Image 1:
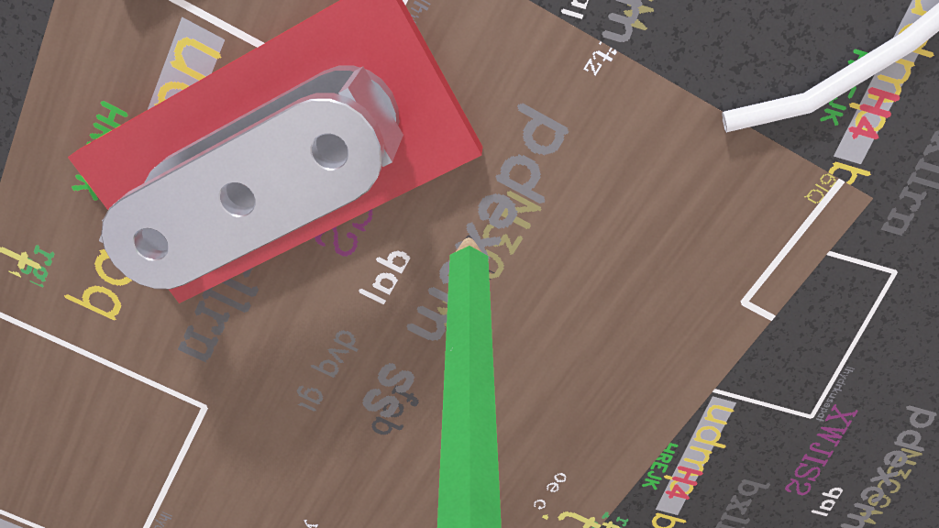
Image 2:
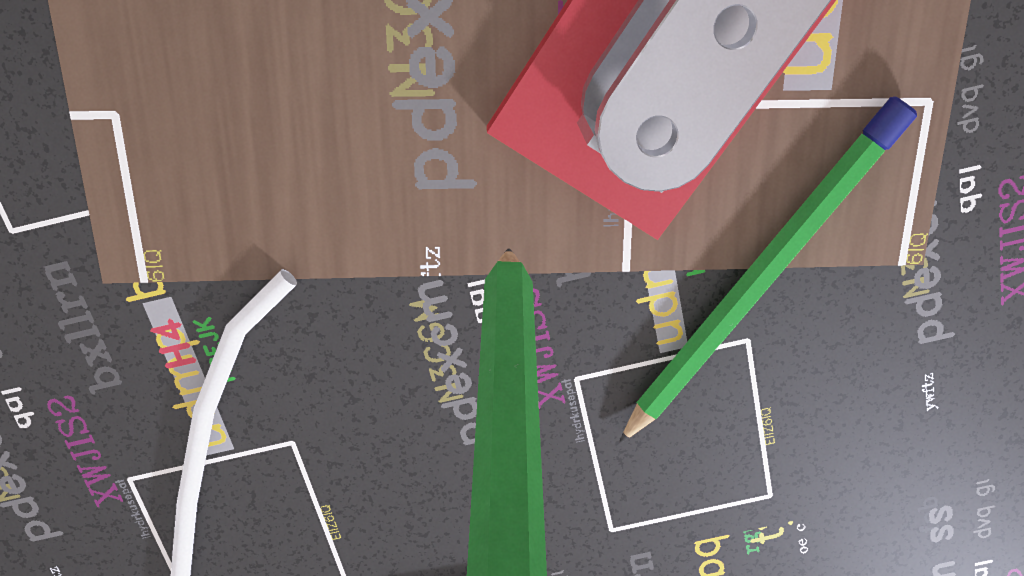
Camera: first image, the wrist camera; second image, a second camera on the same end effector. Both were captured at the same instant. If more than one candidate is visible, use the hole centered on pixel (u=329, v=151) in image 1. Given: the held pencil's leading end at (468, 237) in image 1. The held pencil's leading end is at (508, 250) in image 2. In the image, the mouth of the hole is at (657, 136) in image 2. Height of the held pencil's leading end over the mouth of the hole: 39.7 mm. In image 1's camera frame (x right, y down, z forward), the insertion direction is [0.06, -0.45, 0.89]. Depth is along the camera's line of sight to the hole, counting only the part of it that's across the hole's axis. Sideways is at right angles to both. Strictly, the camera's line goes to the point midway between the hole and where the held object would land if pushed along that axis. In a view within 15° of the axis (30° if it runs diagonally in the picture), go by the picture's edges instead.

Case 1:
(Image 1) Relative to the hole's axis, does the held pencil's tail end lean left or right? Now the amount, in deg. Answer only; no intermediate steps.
right, 3 degrees

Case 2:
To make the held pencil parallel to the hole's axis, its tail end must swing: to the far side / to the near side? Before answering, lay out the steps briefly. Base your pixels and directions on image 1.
If it were straight, the held pencil would be seen about 25° from end-on
It's seen about 24° from end-on
Its tail end leans 25 - 24 = 1° to the near side, so its leading end points to the far side
So: far side

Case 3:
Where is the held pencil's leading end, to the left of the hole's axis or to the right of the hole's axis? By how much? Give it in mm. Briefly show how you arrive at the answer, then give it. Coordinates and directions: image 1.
Leading end at (468, 237), hole at (329, 151)
Gap along the axis ≈ 39.7 mm
Pushed straight in, it lands at (477, 175)
Its miss has a component of 147.0 px right
Scale that way ≈ 3.73 px/mm
Offset = 147.0 / 3.73 = 39.4 mm
So: right, 39.4 mm
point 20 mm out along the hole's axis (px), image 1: (313, 178)
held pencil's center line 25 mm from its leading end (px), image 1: (468, 286)
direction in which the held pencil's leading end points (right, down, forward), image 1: [0.00, -0.43, 0.90]
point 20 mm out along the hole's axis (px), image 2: (674, 158)
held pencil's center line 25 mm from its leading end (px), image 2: (508, 303)
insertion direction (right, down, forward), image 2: [-0.04, -0.39, 0.92]
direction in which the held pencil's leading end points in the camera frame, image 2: [0.00, -0.43, 0.90]
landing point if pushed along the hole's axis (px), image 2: (502, 193)

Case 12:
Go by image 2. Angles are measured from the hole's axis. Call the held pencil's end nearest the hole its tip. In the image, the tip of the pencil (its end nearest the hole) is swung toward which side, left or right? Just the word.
right

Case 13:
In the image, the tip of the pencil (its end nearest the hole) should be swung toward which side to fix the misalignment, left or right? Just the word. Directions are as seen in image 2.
left
